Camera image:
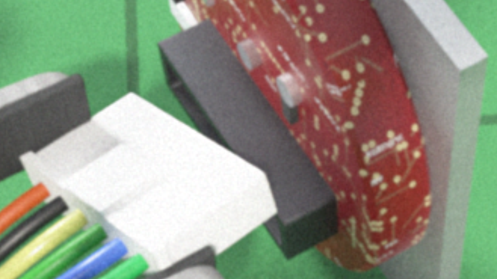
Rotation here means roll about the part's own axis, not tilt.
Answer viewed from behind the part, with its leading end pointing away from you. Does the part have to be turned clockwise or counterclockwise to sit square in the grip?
clockwise
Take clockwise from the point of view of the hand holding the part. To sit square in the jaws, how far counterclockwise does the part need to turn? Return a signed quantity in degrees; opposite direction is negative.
-21
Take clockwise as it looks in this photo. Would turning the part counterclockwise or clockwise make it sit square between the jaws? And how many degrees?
21° clockwise
